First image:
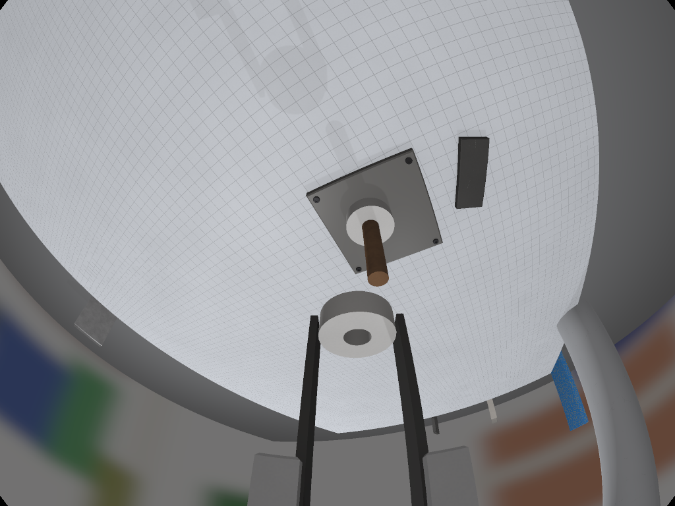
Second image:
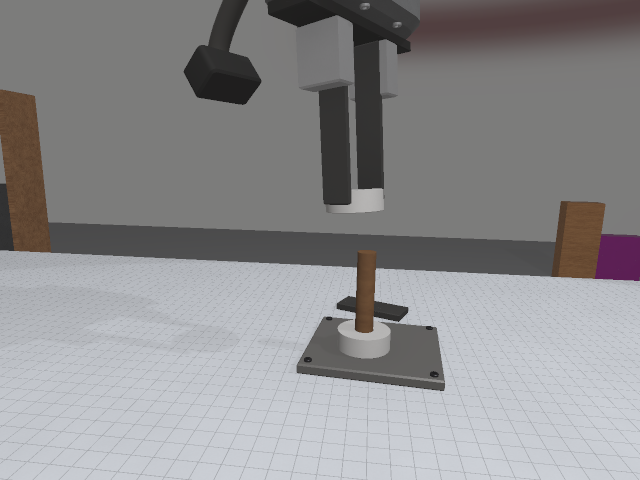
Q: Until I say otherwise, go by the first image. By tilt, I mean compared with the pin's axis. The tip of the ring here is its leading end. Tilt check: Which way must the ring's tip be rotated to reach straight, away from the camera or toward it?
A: The tip must be rotated 4.4° toward the camera.

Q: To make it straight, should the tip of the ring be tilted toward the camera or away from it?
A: The tip should be tilted 4.4° toward the camera.

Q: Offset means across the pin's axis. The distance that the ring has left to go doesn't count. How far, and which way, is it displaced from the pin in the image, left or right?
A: 12 mm left

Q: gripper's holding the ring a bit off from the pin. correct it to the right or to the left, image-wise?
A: to the right

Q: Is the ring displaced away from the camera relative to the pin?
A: No

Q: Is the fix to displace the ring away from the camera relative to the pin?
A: Yes
